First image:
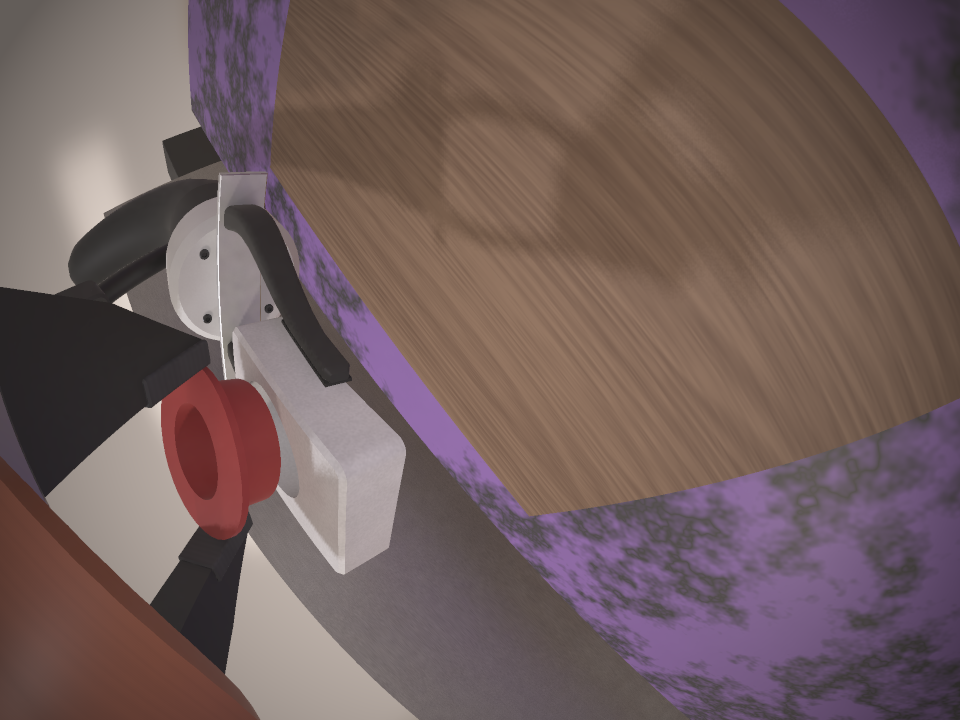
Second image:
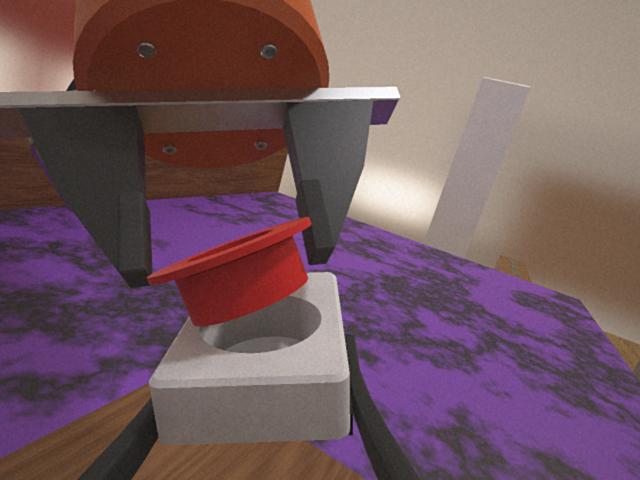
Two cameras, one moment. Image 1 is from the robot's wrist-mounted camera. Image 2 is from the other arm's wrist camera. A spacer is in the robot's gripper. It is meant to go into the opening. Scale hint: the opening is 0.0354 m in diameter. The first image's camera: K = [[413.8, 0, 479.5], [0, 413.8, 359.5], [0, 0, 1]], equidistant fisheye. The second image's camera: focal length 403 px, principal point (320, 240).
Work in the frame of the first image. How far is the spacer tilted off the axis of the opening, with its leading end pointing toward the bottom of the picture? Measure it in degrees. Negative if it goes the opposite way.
5
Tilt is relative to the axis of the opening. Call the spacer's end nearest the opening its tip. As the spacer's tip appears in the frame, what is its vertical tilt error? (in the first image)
Tip tilted down
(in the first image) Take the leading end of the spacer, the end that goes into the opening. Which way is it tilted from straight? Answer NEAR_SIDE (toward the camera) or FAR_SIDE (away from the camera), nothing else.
FAR_SIDE
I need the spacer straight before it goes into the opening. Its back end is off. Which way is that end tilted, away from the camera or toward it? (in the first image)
Toward the camera.
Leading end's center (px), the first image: (243, 440)
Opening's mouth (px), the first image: (270, 440)
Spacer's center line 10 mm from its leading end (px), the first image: (214, 447)
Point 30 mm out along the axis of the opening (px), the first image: (175, 476)
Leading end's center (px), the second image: (251, 298)
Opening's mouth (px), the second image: (261, 319)
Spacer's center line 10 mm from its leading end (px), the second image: (239, 265)
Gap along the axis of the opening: 7.6 mm
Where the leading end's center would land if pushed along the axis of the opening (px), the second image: (253, 322)
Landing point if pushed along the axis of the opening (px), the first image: (267, 432)
